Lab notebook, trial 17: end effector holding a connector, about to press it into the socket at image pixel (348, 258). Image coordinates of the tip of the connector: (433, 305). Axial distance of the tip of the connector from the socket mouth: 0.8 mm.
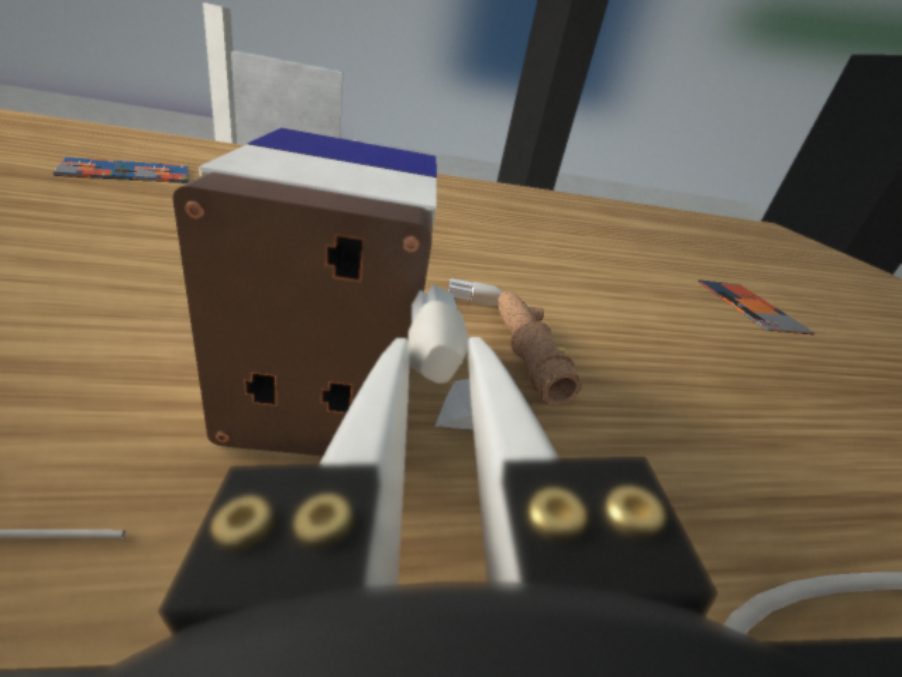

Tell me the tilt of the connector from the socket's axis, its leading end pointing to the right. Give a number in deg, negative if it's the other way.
-2
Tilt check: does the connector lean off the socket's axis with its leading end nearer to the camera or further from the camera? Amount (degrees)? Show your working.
Leading end at (433, 305)
30 mm back along its center line: (439, 354)
If it were straight, that would be at (433, 366)
The difference has a component of 12.2 px nearer to the camera
At about 3.63 px/mm, that's 12.2 / 3.63 = 3.4 mm
Its rear end leans asin(3.4 / 30) = 7° that way, so its leading end points further from the camera
Final answer: further, 7°
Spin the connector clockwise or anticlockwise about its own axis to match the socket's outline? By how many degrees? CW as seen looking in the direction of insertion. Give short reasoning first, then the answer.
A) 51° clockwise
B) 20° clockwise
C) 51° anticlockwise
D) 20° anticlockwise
Across its leading end, its midline runs from (419, 298) to (446, 312)
Matched to the socket, that would run from (418, 303) to (448, 307)
So it's rolled about 20° clockwise
Final answer: D
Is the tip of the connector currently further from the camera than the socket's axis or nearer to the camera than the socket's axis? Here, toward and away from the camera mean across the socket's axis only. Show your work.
Leading end at (433, 305), socket at (348, 258)
Gap along the axis ≈ 0.8 mm
Pushed straight in, it lands at (433, 304)
Its miss has a component of 28.0 px further from the camera
Scale that way ≈ 3.25 px/mm
Offset = 28.0 / 3.25 = 8.6 mm
Final answer: further
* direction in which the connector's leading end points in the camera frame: [-0.09, -0.44, 0.89]
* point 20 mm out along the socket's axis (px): (334, 291)
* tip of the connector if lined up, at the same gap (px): (347, 259)
